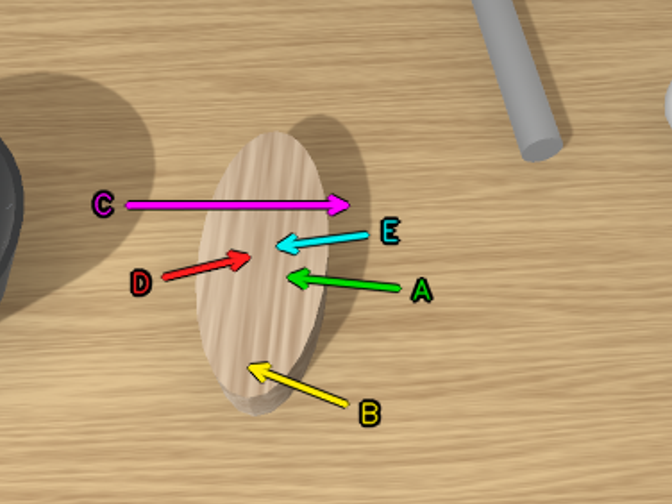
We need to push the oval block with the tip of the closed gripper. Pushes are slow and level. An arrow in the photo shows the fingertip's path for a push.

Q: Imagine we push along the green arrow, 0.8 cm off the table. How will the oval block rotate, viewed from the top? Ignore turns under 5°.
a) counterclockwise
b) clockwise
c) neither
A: c
